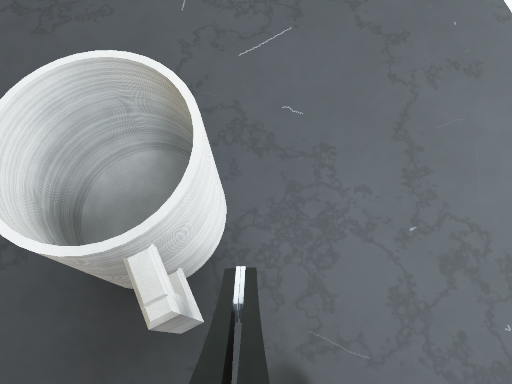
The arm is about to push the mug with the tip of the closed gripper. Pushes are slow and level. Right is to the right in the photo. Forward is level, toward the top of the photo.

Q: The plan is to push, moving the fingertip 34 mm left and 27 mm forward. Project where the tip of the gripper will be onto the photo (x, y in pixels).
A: (161, 212)

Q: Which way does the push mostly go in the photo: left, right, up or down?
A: left

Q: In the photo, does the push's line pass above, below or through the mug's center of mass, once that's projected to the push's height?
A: Through it

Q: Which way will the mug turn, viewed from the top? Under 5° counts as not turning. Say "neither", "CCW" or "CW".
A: neither
